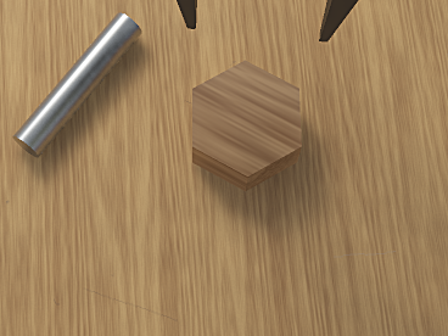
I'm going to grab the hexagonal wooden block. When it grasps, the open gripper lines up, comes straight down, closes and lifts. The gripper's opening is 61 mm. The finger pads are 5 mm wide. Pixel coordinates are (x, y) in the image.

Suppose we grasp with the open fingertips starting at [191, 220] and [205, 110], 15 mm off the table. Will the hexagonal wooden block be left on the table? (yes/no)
yes
